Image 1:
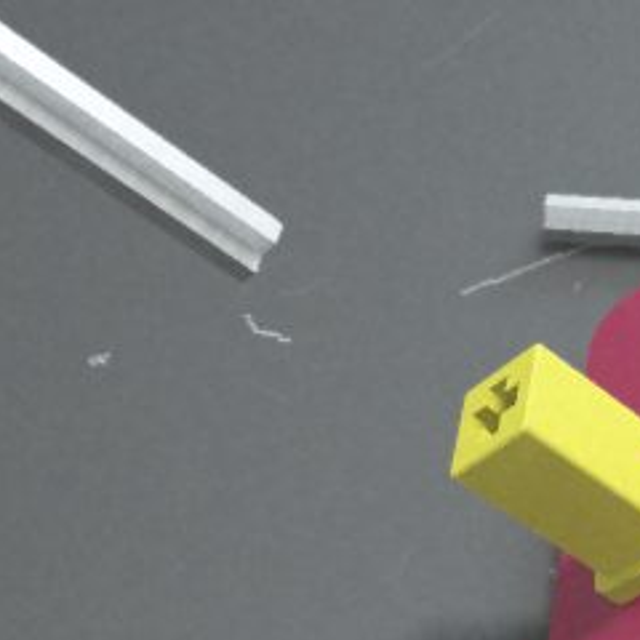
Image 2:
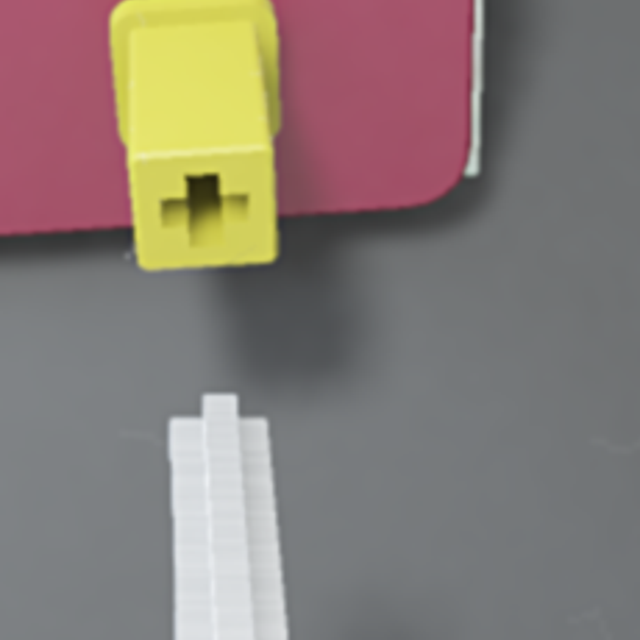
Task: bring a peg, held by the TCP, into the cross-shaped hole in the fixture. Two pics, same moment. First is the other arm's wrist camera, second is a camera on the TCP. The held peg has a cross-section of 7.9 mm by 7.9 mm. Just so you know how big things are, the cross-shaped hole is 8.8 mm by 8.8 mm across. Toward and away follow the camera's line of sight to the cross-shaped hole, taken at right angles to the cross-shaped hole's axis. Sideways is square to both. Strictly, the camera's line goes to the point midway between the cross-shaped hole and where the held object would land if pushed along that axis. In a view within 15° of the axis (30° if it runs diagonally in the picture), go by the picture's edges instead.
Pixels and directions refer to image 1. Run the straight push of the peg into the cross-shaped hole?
No. Roll the peg 5° counterclockwise, as seen from its rear end. Then push it straight in.
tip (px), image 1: (259, 251)
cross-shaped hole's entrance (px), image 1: (493, 409)
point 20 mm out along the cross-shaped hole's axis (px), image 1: (358, 316)
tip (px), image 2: (218, 431)
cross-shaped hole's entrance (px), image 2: (204, 210)
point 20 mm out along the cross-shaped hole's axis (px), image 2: (212, 333)
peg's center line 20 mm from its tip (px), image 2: (229, 604)
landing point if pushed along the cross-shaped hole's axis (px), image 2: (205, 213)
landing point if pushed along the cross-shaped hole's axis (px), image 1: (491, 411)
